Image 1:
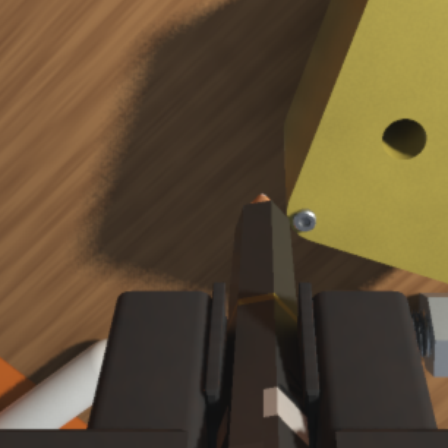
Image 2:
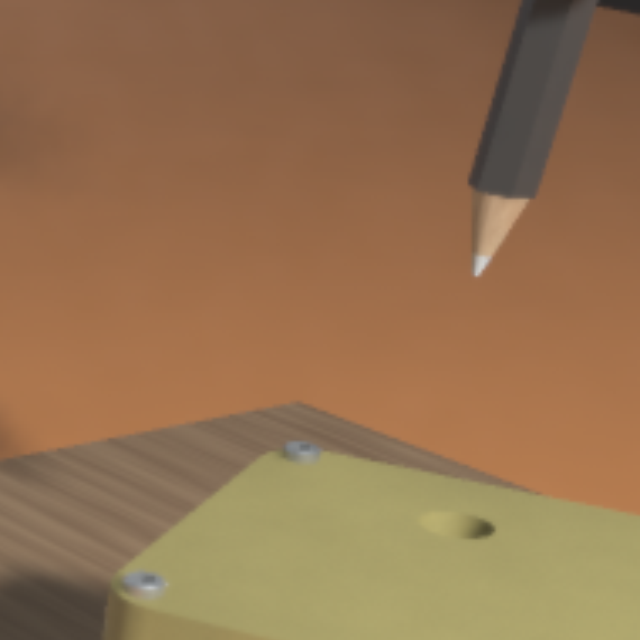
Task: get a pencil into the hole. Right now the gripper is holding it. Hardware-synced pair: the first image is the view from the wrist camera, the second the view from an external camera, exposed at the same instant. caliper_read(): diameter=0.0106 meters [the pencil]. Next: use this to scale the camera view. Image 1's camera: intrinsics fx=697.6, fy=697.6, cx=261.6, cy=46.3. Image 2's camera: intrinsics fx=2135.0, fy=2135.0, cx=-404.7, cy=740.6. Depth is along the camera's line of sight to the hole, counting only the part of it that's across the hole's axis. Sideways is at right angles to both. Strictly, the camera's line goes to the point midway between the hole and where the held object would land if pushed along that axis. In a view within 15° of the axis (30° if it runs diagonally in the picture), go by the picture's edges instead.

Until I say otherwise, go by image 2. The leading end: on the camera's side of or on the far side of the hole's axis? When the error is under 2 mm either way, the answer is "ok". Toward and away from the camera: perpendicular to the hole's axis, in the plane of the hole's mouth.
far side
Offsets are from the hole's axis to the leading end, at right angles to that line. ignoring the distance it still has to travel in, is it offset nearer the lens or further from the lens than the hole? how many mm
further from the lens, 34.8 mm
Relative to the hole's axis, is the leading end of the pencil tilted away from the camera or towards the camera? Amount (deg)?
0 degrees
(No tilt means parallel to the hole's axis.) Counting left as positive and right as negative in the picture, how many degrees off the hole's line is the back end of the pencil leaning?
-5°
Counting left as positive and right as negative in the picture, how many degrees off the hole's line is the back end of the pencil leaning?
-5°
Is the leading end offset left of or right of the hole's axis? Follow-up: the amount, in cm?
left, 0.48 cm
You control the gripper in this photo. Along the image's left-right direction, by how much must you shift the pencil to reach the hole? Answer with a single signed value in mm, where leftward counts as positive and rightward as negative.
-4.8 mm
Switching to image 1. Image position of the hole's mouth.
(404,139)
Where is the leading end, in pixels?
(262,196)
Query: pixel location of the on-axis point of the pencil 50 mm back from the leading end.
(262,339)
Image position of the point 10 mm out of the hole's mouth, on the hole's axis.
(412,156)
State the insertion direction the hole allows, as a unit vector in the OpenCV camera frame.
[0.01, -0.28, 0.96]
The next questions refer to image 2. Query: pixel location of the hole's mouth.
(456,524)
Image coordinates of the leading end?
(475,274)
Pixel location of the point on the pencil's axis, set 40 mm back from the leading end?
(554,16)
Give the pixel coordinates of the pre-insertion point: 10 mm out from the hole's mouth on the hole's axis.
(469,462)
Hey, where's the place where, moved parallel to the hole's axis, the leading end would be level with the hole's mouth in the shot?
(439,450)
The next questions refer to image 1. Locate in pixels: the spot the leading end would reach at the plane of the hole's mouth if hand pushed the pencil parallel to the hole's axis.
(263,138)
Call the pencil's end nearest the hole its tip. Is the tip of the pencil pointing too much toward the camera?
No
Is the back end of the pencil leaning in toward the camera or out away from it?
toward
